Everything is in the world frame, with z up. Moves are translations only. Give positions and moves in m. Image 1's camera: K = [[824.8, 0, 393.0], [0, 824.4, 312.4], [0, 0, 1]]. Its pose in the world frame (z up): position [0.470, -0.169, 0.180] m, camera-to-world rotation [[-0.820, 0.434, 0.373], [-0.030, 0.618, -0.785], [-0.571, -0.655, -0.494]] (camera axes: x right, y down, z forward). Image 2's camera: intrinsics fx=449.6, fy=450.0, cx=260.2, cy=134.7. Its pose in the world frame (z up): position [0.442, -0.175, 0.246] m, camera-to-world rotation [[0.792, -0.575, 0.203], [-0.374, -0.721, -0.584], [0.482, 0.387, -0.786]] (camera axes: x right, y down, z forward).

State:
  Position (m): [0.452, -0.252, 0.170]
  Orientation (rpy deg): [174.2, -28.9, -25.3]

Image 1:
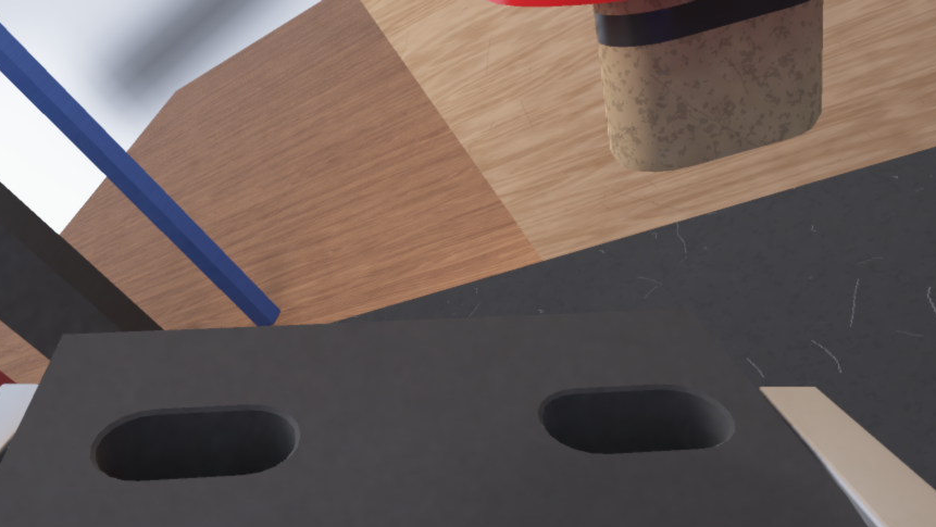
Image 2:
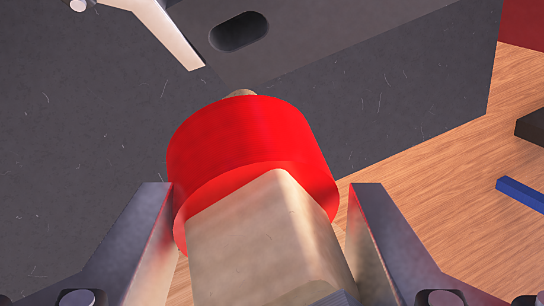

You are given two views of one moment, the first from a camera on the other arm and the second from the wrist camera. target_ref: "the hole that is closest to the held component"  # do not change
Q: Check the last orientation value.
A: [174.2, -28.9, -25.3]
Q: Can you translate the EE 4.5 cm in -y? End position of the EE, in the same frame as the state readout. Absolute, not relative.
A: [0.452, -0.297, 0.170]
